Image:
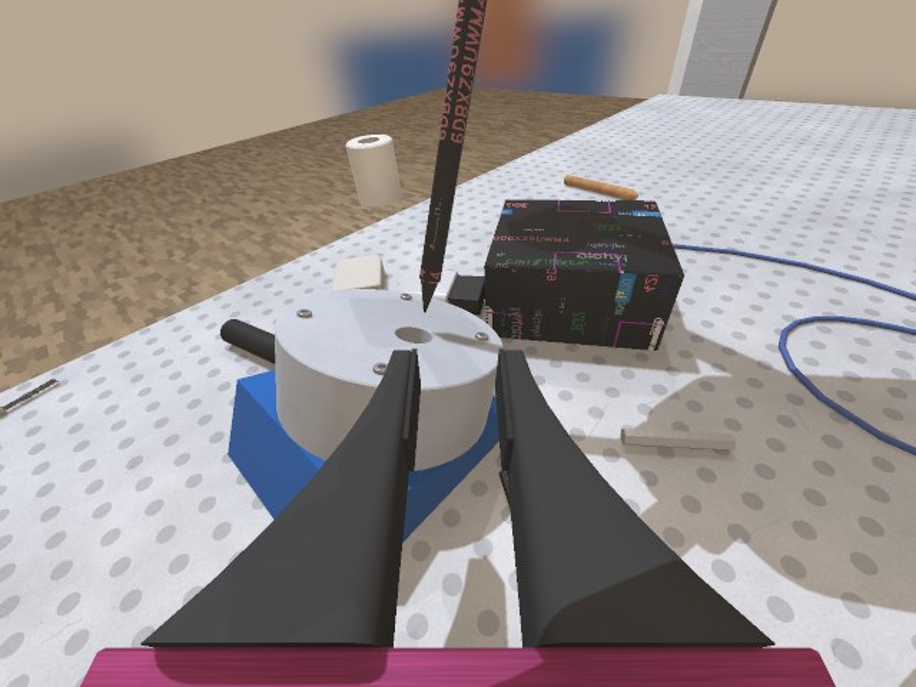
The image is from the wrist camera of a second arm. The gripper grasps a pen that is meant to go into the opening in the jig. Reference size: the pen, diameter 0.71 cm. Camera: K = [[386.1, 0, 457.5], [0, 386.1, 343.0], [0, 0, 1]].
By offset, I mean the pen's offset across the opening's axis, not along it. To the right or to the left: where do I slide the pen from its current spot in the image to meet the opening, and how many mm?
To the left, 2.4 mm

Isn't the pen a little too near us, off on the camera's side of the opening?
No

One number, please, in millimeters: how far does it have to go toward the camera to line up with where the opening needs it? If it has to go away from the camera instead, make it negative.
+4.4 mm
